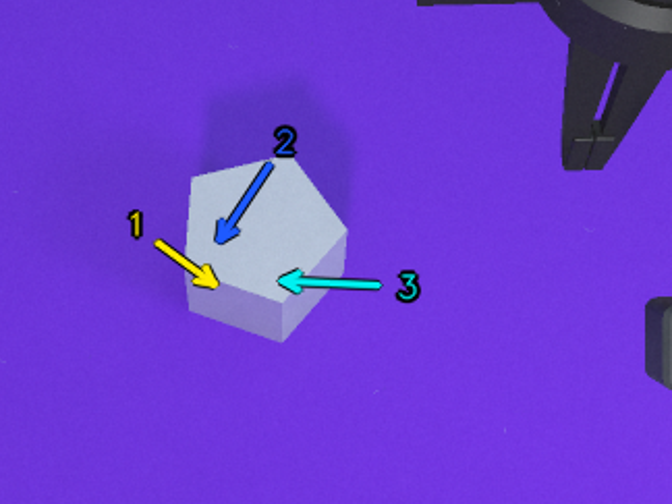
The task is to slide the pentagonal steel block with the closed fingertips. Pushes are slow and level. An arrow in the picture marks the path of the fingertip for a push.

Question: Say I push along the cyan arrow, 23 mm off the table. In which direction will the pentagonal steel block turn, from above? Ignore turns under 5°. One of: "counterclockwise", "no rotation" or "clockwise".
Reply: clockwise

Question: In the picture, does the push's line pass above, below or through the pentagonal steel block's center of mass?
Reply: Below it

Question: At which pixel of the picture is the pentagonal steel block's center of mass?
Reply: (259, 248)

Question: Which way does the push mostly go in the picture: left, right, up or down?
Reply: left
